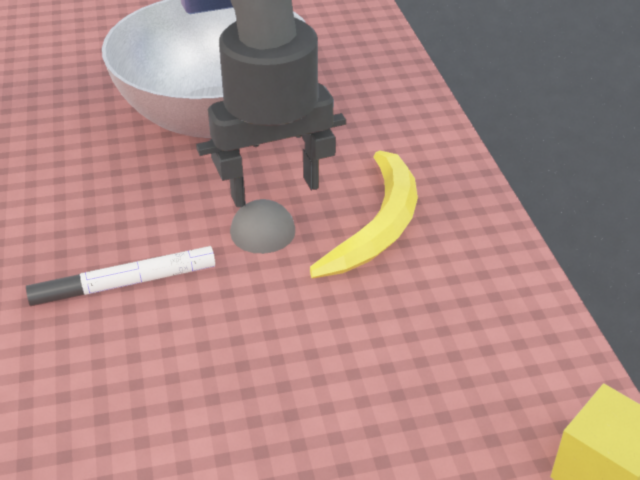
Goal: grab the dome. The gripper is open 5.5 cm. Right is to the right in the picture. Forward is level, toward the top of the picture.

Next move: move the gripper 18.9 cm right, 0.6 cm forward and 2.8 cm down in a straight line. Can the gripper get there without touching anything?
No
